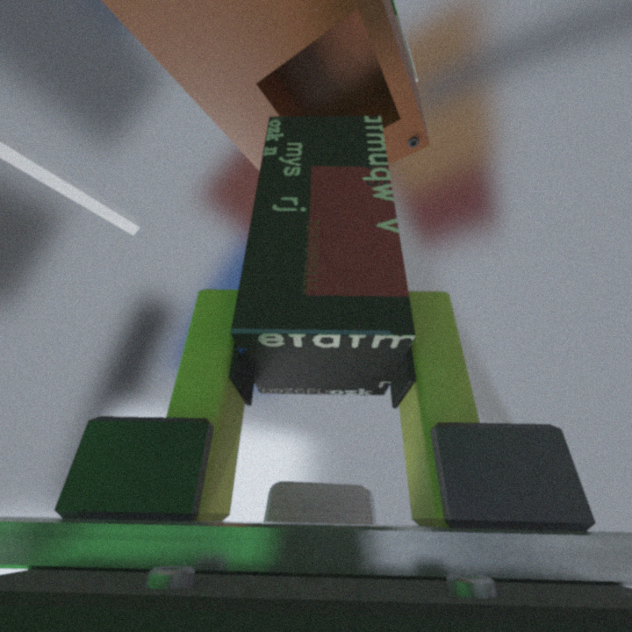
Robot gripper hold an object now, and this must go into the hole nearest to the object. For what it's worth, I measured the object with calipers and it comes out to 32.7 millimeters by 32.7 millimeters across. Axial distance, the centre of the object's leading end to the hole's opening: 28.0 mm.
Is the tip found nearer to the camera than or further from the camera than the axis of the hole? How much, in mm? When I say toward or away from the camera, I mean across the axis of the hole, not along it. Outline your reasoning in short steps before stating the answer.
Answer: Tip at (324, 167), hole at (331, 102)
Gap along the axis ≈ 28.0 mm
Pushed straight in, it lands at (323, 114)
Its miss has a component of 11.0 px further from the camera
Scale that way ≈ 2.73 px/mm
Offset = 11.0 / 2.73 = 4.0 mm
So: 4.0 mm further
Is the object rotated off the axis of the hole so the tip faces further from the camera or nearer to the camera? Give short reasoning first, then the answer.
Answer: If it were straight, the object would be seen about 40° from end-on
It's seen about 34° from end-on
Its tail end leans 40 - 34 = 6° nearer to the camera, so its tip points further from the camera
So: Further
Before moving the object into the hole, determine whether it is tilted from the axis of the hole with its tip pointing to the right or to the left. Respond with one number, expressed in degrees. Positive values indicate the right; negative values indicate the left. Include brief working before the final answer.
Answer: Tip at (324, 167)
50 mm back along its center line: (322, 286)
If it were straight, that would be at (327, 297)
The difference has a component of 3.3 px to the left
At about 3.8 px/mm, that's 3.3 / 3.8 = 0.9 mm
Its tail end leans asin(0.9 / 50) = 1° that way, so its tip points to the right
So: 1
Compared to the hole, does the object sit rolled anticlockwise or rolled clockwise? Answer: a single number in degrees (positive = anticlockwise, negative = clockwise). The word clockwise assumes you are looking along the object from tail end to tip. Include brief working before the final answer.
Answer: Across its tip, its midline runs from (275, 166) to (373, 167)
Matched to the hole, that would run from (284, 188) to (369, 142)
So it's rolled about 31° clockwise
So: -31
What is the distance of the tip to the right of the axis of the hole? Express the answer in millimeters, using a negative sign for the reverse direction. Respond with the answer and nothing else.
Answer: -3.3
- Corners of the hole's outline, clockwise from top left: (255, 83), (358, 8), (401, 119), (314, 164)
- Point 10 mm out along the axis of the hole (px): (332, 120)
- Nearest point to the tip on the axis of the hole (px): (334, 156)
